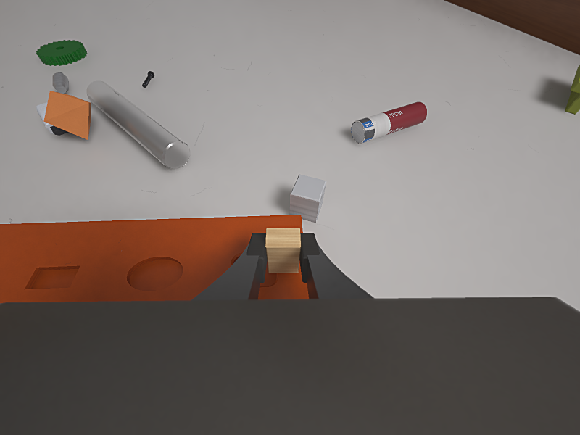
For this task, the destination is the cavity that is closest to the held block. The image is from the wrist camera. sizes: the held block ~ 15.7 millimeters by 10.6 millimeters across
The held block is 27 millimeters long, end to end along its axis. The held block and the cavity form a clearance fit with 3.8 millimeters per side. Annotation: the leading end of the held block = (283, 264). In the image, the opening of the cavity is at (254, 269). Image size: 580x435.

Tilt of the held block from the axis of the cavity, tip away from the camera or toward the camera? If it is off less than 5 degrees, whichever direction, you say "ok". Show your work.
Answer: If it were straight, the held block would be seen about 26° from end-on
It's seen about 26° from end-on
Its rear end leans 26 - 26 = 0°
Answer: ok
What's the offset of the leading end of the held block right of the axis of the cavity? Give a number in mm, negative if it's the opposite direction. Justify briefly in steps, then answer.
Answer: Tip at (283, 264), cavity at (254, 269)
Gap along the axis ≈ 1.5 mm
Pushed straight in, it lands at (283, 265)
Its miss has a component of 29.1 px right
Scale that way ≈ 1.87 px/mm
Offset = 29.1 / 1.87 = 15.6 mm
Answer: 15.6
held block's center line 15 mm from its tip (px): (283, 250)
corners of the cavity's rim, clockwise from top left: (233, 254), (275, 253), (276, 284), (231, 286)
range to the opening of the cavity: 14.3 cm
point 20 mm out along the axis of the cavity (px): (250, 250)
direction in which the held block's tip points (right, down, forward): [-0.01, 0.59, 0.81]
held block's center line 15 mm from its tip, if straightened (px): (283, 250)
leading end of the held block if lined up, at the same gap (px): (254, 267)
